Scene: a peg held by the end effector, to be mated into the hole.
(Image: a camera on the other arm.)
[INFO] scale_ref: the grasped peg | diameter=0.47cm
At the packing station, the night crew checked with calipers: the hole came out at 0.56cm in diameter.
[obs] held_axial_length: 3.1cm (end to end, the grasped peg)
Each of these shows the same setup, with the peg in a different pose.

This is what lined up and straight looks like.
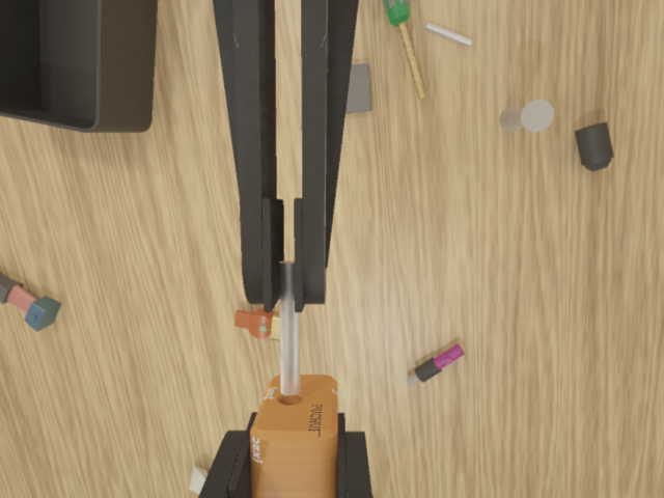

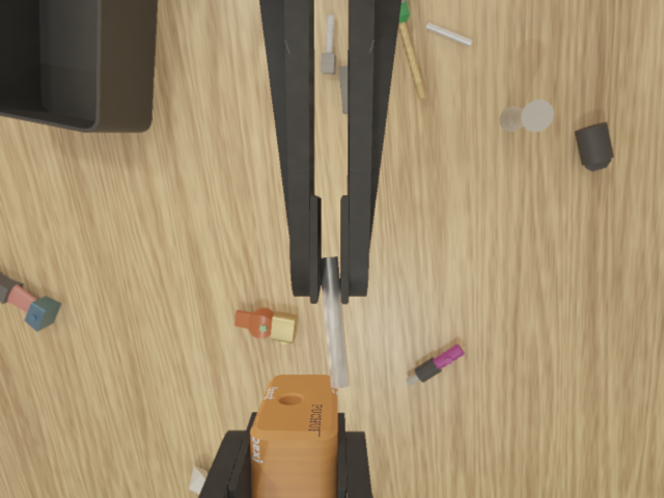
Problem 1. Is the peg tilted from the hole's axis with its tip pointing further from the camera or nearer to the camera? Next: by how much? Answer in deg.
11° nearer
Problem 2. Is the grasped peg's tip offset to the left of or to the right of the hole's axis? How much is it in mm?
12.0 mm right
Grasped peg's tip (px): (340, 385)
